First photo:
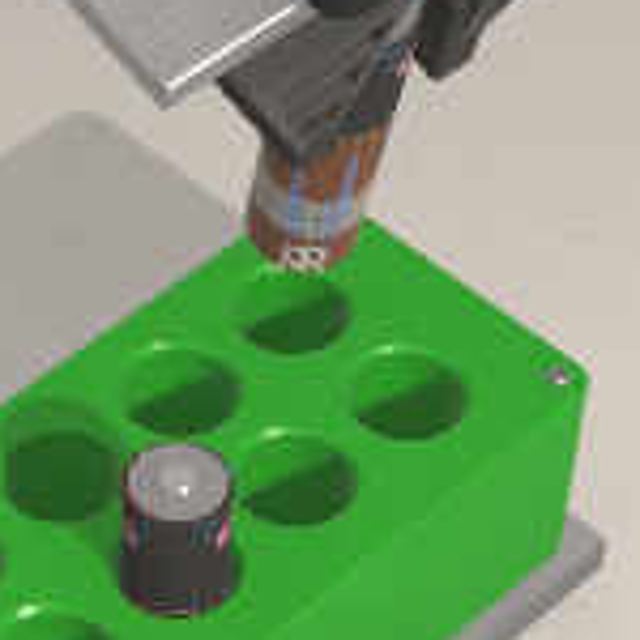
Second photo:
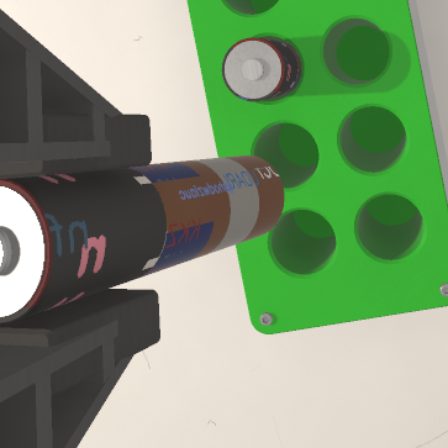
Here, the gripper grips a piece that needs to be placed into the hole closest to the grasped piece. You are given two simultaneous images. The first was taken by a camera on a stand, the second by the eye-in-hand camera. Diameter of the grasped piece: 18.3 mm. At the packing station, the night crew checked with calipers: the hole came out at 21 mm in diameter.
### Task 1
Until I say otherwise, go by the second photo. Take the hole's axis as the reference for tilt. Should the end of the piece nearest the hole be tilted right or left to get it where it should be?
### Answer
left
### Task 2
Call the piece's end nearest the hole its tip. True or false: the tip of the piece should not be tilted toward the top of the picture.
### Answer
False
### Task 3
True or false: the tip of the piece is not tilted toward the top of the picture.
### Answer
True
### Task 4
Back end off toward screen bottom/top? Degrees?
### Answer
Toward screen top, 5°
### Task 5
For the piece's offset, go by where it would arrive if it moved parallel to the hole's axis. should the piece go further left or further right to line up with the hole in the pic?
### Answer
further left
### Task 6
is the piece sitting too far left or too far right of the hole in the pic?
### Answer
too far right
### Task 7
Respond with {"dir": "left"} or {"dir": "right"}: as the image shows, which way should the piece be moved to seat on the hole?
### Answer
{"dir": "left"}
